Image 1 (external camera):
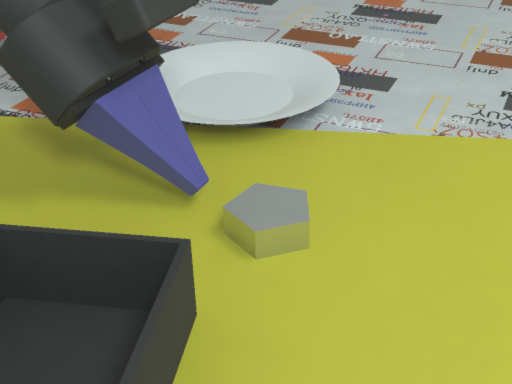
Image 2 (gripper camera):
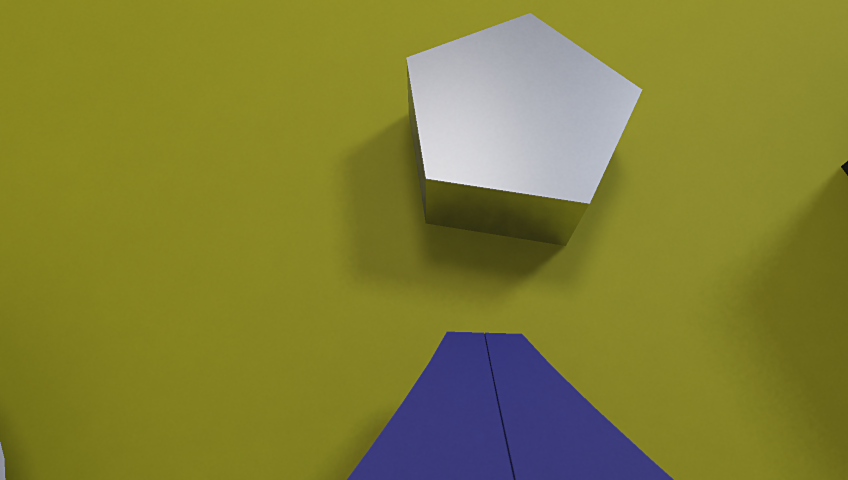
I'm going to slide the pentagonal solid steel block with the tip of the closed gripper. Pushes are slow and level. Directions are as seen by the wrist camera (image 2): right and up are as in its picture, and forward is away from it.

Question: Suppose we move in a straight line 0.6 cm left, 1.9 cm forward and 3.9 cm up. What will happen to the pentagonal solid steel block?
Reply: It slides, and turns clockwise by about 15° (seen from above).

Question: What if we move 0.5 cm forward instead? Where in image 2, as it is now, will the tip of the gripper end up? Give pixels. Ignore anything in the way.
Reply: (479, 348)

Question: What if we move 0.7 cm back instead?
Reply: (486, 357)

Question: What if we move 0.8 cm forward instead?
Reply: (478, 343)

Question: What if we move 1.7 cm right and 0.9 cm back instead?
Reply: (590, 363)
